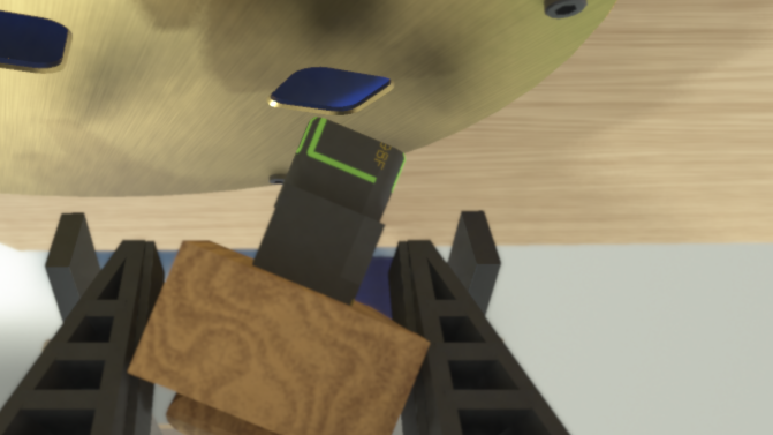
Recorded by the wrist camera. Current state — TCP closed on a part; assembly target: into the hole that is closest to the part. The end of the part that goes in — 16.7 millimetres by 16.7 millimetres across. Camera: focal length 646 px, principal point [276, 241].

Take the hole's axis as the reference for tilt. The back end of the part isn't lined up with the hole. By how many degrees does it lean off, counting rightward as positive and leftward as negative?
-24°

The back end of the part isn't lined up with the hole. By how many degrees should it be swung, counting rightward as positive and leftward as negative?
+24°

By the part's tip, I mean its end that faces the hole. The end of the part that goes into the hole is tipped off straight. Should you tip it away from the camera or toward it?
away

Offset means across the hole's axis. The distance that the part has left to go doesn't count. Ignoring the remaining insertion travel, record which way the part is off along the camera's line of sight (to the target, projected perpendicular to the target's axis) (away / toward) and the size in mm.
Toward, 7 mm

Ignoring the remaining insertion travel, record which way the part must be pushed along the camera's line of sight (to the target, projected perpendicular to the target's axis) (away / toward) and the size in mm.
Away, 7 mm

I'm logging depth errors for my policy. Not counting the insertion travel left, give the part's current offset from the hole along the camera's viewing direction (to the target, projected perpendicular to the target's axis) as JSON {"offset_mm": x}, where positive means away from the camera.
{"offset_mm": -7}

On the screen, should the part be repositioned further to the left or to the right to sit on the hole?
It should be repositioned further to the left.

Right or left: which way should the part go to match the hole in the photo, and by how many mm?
Left, 4 mm

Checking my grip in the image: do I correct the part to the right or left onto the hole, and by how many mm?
Left, 4 mm
